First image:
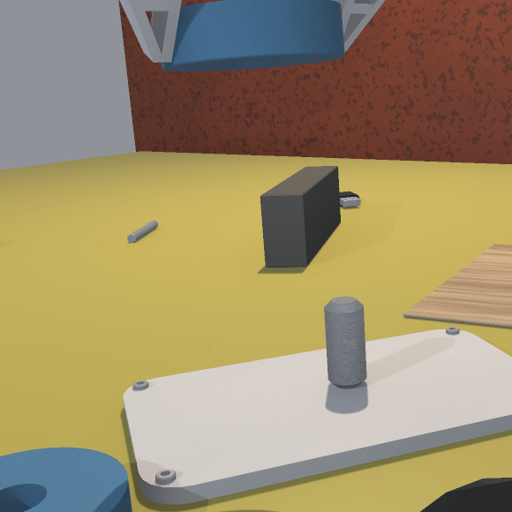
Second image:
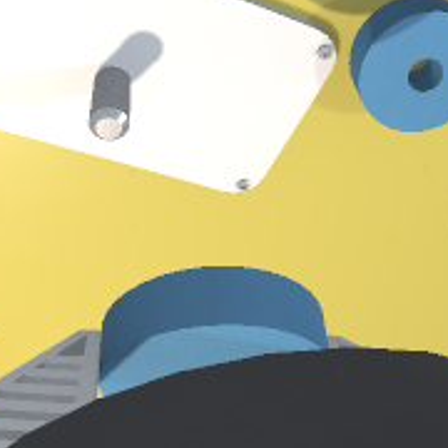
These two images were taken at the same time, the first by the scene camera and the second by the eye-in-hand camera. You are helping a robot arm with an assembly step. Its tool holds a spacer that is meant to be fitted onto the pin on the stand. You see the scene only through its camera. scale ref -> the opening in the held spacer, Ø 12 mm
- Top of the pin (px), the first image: (343, 299)
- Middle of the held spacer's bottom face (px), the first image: (254, 63)
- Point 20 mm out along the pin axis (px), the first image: (339, 230)
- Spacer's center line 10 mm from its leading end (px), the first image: (250, 20)
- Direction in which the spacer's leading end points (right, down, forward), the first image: [0.08, 0.98, 0.20]
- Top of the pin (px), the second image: (108, 128)
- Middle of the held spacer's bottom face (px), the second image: (213, 331)
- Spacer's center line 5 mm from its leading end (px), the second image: (214, 354)
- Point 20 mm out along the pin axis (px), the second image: (104, 177)
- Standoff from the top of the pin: 64.8 mm
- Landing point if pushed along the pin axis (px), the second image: (196, 129)
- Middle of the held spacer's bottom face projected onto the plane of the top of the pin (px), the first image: (273, 319)
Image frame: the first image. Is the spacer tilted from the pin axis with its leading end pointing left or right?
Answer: Right
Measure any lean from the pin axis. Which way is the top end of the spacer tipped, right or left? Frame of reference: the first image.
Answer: It's tipped left.
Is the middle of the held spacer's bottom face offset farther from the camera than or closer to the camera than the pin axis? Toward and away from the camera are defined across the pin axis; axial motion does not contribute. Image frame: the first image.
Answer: Closer
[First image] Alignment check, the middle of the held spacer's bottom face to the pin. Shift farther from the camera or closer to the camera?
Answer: Farther
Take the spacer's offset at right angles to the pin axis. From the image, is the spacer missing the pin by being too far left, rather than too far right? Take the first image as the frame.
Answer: Yes
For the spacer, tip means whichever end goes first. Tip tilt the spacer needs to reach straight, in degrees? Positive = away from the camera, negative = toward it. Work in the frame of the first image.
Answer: +2.6°
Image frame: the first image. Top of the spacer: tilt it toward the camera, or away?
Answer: Toward
